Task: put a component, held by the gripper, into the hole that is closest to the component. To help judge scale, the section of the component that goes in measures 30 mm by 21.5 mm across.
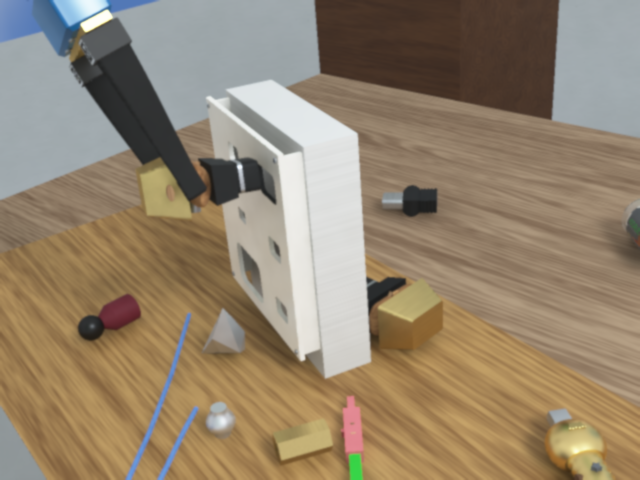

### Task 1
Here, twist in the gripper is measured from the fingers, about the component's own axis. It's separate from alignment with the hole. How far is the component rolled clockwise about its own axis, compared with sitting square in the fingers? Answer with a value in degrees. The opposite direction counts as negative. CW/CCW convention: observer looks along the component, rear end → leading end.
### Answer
9
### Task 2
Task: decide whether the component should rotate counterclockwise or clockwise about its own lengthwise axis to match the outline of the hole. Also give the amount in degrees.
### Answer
clockwise, 15 deg
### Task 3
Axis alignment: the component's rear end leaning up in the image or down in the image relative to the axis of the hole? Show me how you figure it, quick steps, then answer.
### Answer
Leading end at (255, 173)
50 mm back along its center line: (185, 184)
If it were straight, that would be at (187, 190)
The difference has a component of 6.5 px up in the image
At about 1.46 px/mm, that's 6.5 / 1.46 = 4.5 mm
Its rear end leans asin(4.5 / 50) = 5° that way, so its leading end points down in the image
=> up
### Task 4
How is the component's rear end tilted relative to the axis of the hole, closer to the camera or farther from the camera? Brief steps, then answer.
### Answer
If it were straight, the component would be seen about 73° from end-on
It's seen about 78° from end-on
Its rear end leans 78 - 73 = 5° farther from the camera, so its leading end points closer to the camera
=> farther
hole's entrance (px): (266, 184)
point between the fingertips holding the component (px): (188, 197)
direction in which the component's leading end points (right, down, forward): [0.95, -0.18, 0.27]
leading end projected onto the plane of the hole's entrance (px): (264, 170)
